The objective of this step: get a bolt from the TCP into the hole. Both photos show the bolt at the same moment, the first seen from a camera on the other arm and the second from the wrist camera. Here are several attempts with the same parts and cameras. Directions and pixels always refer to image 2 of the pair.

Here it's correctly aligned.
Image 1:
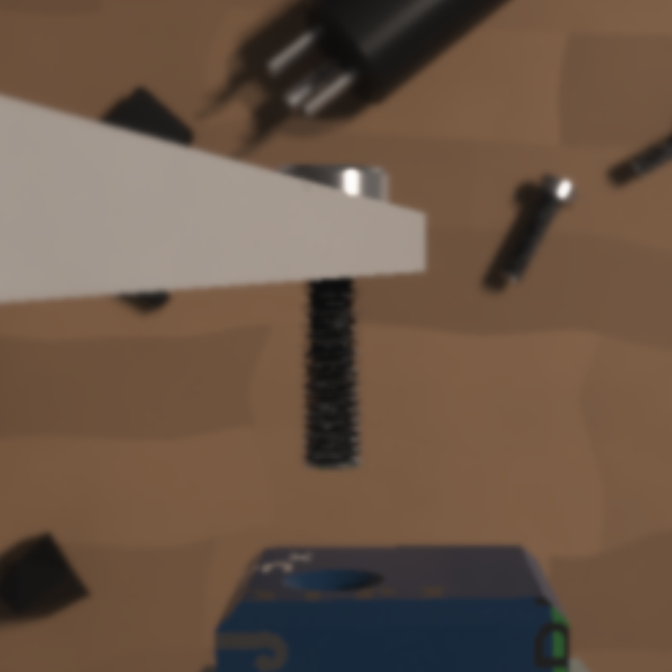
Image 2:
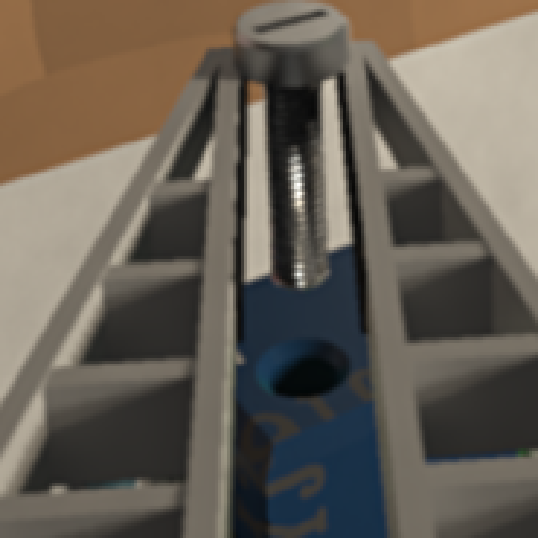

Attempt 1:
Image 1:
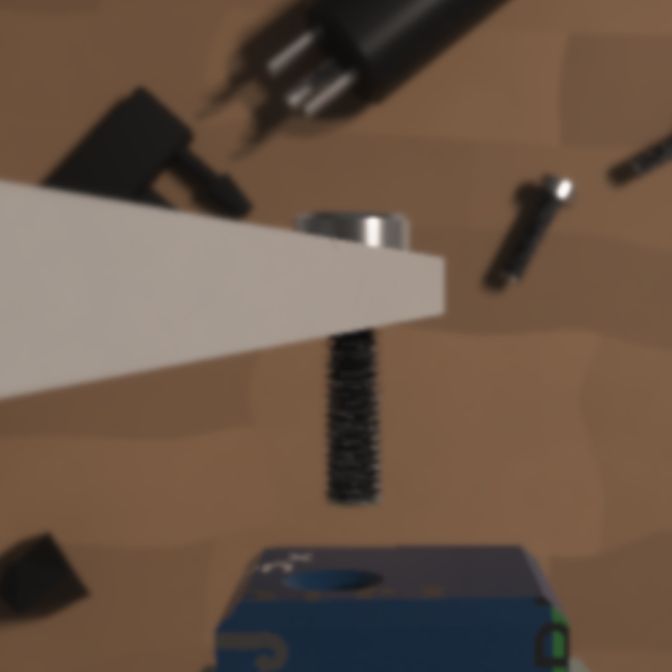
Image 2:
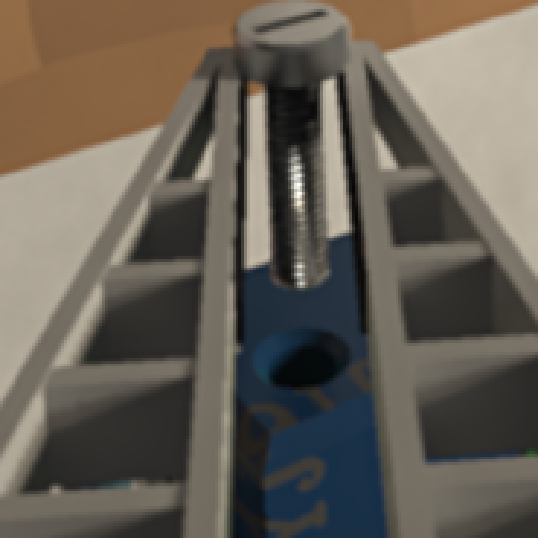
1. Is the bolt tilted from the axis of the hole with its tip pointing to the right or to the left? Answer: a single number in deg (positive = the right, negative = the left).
0

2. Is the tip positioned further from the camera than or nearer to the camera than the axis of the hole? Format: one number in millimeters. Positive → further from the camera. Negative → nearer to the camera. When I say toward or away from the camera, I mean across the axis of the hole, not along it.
4
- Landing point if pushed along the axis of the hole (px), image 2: (302, 334)

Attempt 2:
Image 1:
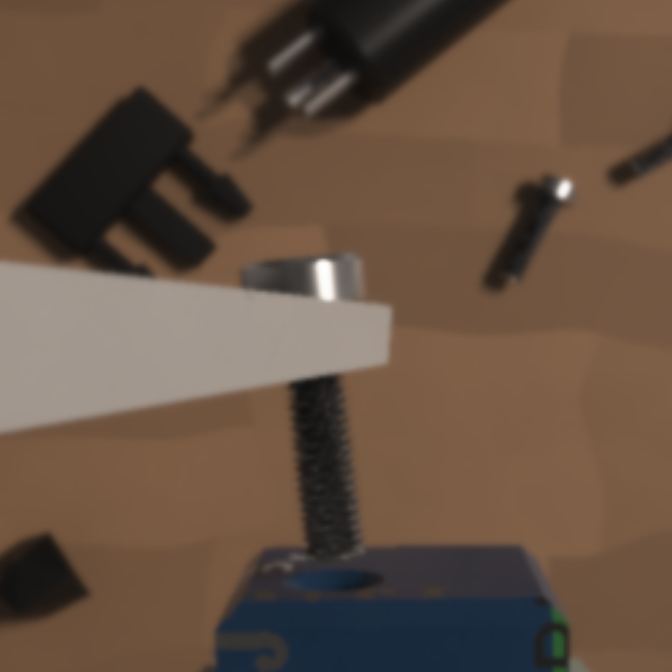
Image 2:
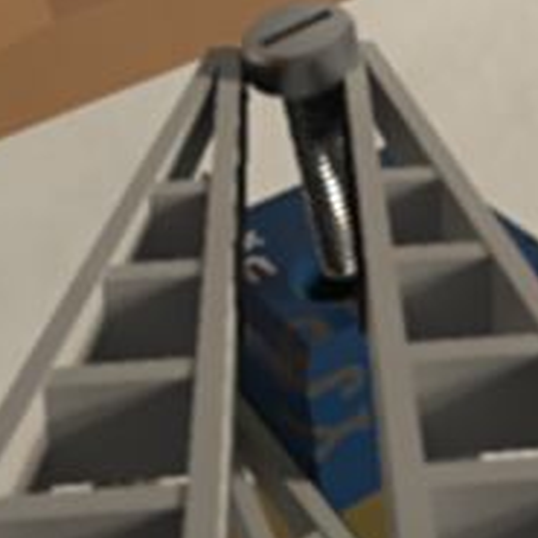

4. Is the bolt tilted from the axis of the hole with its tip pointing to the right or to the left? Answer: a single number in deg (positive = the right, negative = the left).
5

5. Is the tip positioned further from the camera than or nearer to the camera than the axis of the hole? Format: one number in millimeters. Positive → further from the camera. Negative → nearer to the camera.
-2
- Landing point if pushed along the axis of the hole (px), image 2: (350, 283)
